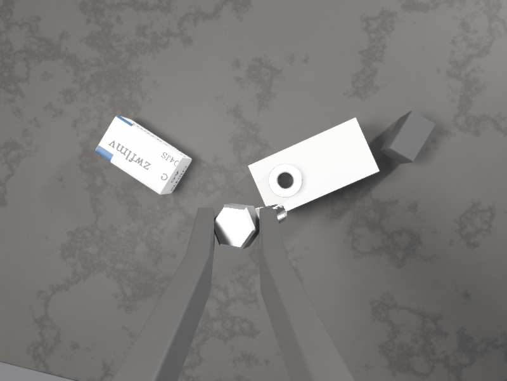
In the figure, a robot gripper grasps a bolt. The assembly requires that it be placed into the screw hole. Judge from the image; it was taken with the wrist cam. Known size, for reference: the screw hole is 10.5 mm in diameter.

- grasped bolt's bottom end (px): (277, 213)
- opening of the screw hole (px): (285, 180)
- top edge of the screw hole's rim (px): (285, 172)
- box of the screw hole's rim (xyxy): [277, 172, 293, 188]
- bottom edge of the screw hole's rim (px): (285, 188)
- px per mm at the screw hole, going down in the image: 1.5
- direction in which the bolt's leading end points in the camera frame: [0.31, -0.02, 0.95]
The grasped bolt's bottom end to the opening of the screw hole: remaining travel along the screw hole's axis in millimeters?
Hard to tell from nearly end-on: probably 48 to 80 mm. A side view would settle it.
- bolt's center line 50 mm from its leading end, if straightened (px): (270, 223)
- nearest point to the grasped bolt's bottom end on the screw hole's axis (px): (278, 181)
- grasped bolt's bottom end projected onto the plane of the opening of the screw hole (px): (284, 205)
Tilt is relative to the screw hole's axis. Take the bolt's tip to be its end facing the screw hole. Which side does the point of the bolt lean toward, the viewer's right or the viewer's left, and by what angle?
The viewer's right, 12°
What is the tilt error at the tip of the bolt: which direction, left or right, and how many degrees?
Right, 12°
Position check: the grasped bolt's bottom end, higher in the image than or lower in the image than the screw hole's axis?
lower
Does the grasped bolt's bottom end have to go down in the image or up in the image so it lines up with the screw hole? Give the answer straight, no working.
up
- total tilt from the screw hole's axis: 12°
